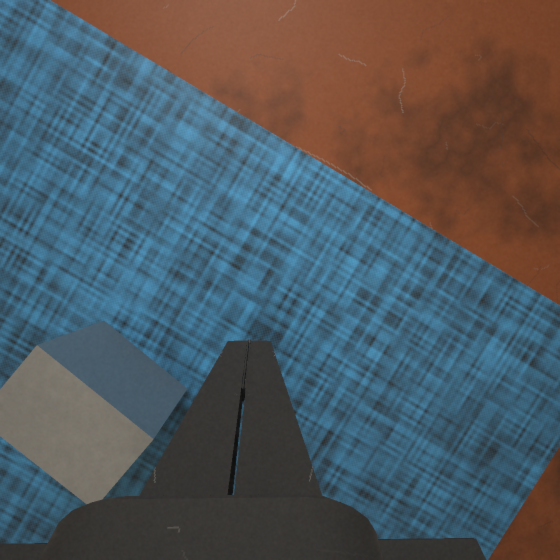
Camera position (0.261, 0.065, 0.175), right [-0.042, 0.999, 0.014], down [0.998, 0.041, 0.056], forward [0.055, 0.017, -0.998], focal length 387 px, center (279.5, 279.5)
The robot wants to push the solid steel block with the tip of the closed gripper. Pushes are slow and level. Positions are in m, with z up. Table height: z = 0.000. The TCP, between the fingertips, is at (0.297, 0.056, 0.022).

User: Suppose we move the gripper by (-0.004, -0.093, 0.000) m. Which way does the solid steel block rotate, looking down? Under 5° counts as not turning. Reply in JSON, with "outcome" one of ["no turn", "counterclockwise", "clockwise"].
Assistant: {"outcome": "counterclockwise"}

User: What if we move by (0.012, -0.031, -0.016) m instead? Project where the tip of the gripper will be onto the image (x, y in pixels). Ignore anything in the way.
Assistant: (179, 361)

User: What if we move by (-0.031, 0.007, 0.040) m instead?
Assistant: (269, 273)
